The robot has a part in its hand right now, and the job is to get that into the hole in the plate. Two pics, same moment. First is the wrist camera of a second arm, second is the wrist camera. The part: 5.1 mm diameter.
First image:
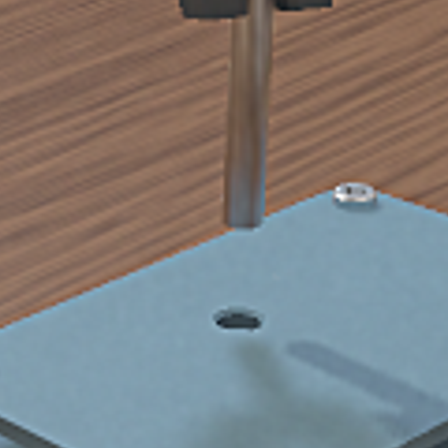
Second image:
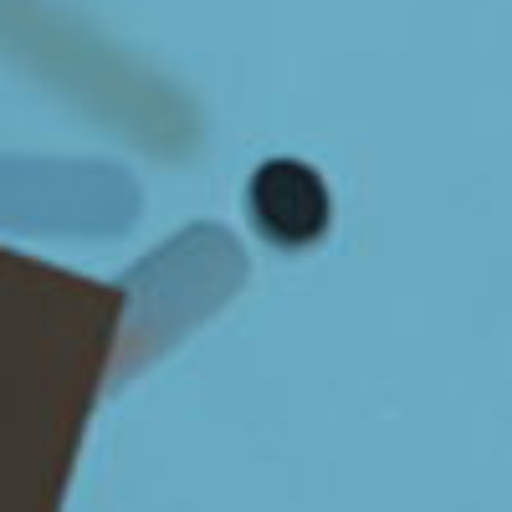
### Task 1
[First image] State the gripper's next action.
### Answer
It's lined up and straight, so guide it straight in.
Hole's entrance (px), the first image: (239, 319)
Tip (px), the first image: (242, 221)
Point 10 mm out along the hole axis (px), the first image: (243, 247)
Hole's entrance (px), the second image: (281, 205)
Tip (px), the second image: (207, 264)
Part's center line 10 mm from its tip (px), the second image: (143, 313)
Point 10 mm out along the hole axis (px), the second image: (225, 249)
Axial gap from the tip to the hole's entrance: 13.5 mm
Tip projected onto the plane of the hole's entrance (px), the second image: (283, 203)
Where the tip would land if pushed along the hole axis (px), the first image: (237, 319)
